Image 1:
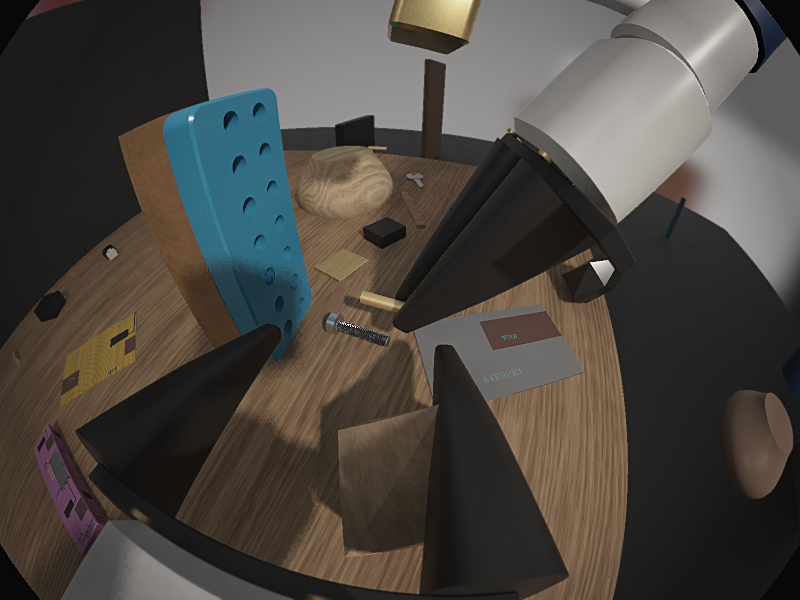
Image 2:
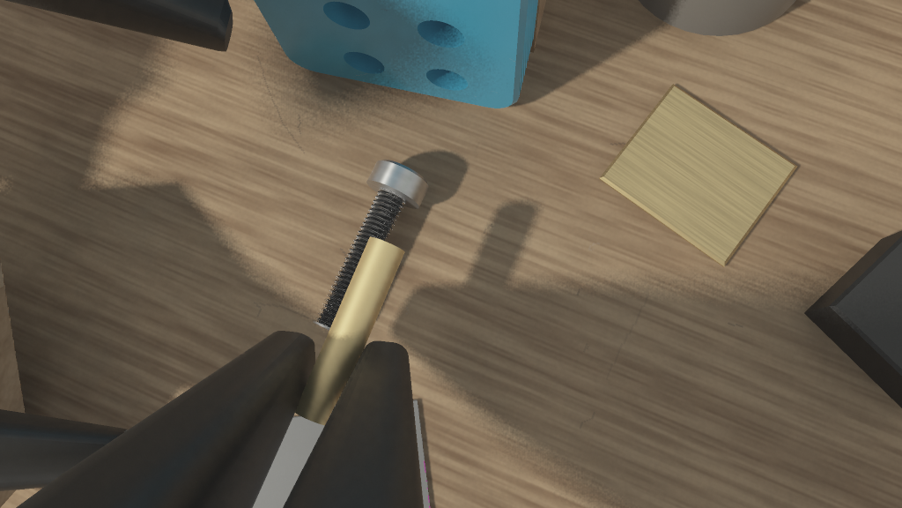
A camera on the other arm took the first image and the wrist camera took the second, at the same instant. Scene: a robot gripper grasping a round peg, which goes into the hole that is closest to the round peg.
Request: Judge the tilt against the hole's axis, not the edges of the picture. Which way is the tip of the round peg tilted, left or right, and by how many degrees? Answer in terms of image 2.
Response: Right, 8 degrees
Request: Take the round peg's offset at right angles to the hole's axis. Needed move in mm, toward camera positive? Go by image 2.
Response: 3.5 mm
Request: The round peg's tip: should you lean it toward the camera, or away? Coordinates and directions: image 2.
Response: away
